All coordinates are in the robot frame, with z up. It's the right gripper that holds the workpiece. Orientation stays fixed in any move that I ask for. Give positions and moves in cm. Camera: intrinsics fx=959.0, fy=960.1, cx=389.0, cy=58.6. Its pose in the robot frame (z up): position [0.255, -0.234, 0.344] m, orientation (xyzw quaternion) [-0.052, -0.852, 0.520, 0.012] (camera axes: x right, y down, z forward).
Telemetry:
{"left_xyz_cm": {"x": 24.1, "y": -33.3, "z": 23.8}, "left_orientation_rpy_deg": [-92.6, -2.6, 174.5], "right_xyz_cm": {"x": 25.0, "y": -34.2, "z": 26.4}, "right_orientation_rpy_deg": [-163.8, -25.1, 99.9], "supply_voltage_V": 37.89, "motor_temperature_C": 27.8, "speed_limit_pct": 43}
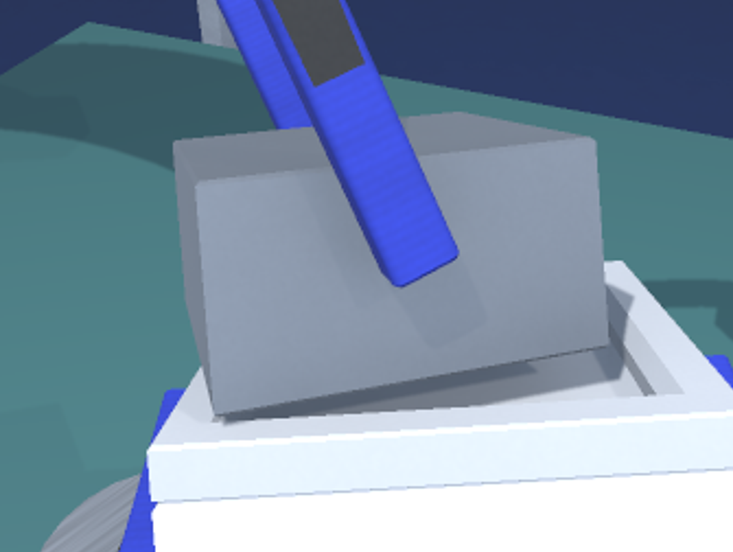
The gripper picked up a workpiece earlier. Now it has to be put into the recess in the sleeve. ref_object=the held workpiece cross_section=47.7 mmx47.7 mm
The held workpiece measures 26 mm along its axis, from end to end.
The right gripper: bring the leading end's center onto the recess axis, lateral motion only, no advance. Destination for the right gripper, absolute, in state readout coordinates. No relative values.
{"x": 24.1, "y": -34.1, "z": 26.5}
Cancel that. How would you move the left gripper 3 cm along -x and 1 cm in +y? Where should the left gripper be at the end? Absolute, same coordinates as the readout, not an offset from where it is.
{"x": 21.1, "y": -32.3, "z": 23.8}
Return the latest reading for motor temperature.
27.8 C
